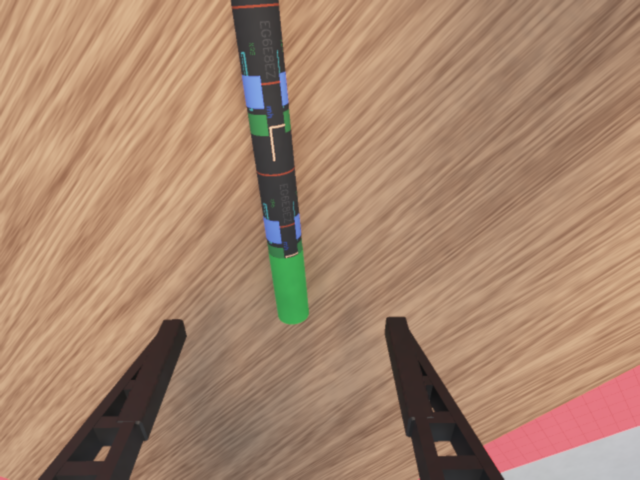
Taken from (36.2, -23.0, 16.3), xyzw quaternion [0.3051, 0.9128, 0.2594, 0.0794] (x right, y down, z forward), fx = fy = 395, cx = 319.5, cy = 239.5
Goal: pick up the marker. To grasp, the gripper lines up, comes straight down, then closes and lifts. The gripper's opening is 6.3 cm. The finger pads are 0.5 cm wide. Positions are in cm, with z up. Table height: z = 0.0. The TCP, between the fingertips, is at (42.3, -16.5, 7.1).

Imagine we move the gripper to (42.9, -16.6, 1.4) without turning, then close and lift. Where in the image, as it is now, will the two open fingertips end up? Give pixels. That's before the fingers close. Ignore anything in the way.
(210, 241) and (353, 240)

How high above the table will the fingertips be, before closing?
1.4 cm

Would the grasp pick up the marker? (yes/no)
no

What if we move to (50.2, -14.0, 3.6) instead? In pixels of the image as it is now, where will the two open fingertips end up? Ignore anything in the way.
(128, 379) and (261, 378)

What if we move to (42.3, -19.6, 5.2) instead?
(130, 230) and (325, 228)

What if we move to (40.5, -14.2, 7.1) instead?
(276, 344) and (468, 342)

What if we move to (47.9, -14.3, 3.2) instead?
(159, 349) and (295, 348)
